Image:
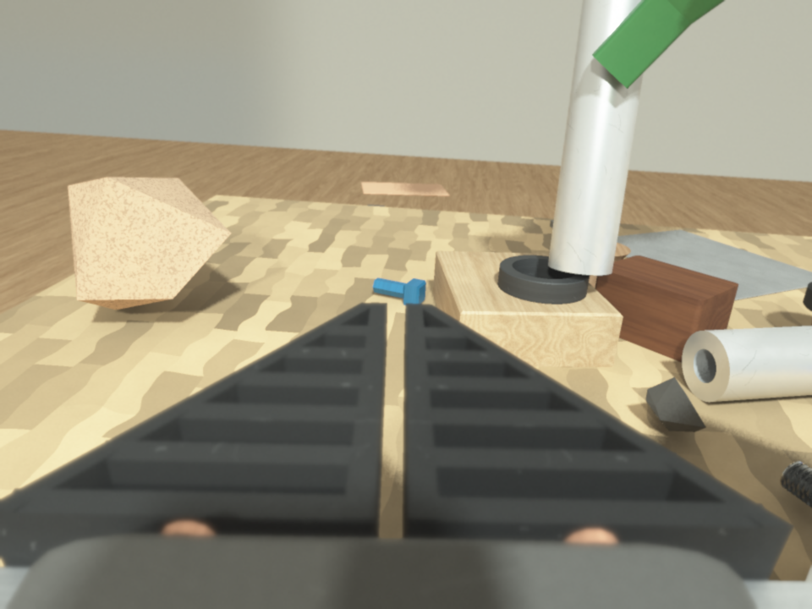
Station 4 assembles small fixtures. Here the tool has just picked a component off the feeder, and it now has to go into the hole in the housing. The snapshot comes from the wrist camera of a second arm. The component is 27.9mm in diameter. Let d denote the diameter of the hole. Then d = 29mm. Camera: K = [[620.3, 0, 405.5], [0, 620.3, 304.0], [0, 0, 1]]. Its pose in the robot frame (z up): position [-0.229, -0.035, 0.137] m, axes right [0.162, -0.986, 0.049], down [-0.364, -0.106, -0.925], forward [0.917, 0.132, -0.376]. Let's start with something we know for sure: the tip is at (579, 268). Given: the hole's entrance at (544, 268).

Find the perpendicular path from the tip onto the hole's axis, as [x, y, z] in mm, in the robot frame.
[1.3, 15.3, 0.0]
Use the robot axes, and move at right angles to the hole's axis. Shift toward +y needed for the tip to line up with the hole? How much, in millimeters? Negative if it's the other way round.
15.3
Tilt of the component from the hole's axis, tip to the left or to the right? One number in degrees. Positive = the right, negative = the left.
0.8
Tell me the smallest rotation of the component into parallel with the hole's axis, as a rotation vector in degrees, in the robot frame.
[0, -8, 0]
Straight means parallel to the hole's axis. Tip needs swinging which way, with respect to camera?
Away from the camera.
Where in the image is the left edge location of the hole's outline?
(512, 264)
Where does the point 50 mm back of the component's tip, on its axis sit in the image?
(596, 153)
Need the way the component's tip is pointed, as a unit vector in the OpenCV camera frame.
[-0.07, 0.97, 0.25]
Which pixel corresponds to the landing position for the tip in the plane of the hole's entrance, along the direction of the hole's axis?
(578, 272)
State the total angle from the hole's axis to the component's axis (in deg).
7.5 deg
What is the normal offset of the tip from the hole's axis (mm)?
15.4 mm
